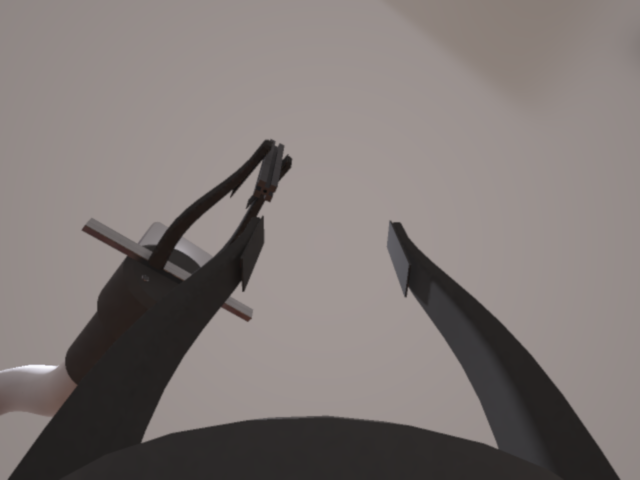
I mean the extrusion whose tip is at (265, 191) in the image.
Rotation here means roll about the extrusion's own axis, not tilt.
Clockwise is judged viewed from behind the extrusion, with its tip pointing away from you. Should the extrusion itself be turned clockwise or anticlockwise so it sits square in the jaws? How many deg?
15° anticlockwise

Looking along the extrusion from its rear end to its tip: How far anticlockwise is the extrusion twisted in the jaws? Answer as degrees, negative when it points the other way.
-15

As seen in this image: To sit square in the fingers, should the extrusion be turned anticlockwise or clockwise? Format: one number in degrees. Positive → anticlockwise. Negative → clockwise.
-15
